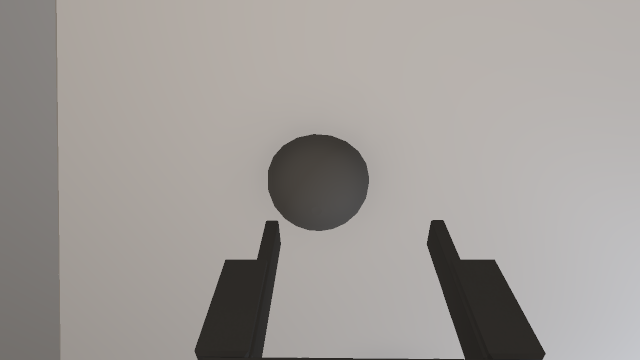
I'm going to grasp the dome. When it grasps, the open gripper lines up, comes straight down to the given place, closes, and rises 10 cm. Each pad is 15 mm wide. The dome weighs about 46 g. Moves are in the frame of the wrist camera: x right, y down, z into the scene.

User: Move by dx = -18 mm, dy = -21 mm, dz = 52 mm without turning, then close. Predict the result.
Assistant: It slips out of the fingers as they lift.

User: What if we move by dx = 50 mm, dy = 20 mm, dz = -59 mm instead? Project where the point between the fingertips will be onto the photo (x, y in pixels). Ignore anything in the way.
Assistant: [552, 332]

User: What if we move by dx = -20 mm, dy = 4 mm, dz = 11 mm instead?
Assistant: [309, 235]

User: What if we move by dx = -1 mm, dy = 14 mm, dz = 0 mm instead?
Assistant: [351, 262]

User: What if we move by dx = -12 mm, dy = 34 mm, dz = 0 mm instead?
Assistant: [326, 307]

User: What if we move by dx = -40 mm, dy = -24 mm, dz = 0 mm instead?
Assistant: [264, 178]

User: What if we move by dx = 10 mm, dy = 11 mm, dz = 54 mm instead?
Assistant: [361, 237]

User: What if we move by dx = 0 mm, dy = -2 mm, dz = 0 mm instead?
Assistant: [353, 227]

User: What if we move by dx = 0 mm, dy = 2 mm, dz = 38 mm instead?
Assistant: [347, 225]
